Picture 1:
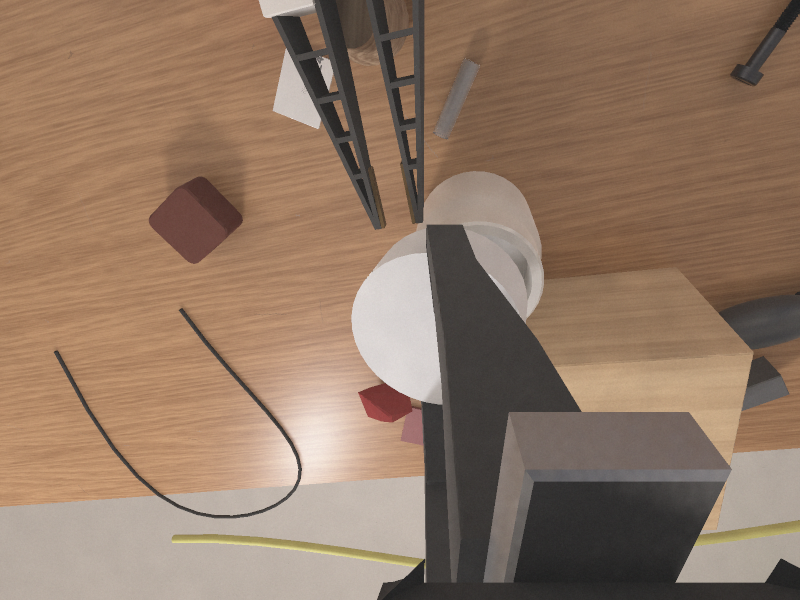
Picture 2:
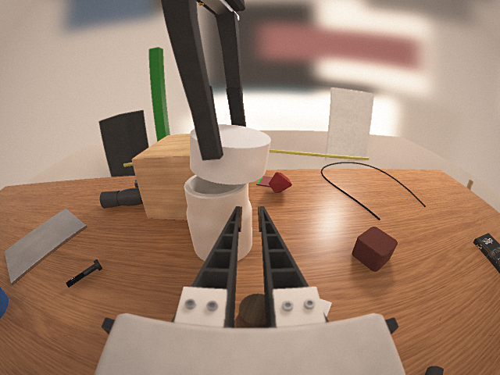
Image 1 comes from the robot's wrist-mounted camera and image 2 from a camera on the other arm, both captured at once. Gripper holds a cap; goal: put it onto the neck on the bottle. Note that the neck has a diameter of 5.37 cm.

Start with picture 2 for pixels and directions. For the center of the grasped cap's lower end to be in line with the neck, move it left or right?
Left
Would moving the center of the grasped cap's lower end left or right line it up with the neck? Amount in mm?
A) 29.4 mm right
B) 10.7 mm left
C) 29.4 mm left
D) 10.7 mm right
B
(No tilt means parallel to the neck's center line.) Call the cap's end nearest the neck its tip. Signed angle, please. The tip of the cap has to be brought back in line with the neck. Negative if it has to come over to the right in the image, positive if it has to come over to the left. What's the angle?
-8°
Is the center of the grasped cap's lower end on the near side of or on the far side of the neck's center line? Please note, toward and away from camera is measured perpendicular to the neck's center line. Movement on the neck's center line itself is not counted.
Near side
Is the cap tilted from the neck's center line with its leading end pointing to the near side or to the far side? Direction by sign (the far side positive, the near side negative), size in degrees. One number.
4
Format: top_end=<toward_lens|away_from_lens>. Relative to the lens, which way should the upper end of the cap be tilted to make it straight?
top_end=away_from_lens
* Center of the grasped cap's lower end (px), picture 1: (447, 300)
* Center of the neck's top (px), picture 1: (476, 284)
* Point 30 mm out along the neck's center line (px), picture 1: (478, 323)
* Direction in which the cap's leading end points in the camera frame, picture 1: [0.27, -0.45, 0.85]
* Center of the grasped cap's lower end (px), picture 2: (227, 165)
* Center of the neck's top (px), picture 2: (215, 181)
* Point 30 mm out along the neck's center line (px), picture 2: (212, 146)
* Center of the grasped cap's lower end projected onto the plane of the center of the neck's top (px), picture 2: (228, 182)
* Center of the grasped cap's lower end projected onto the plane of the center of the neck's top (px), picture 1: (448, 283)
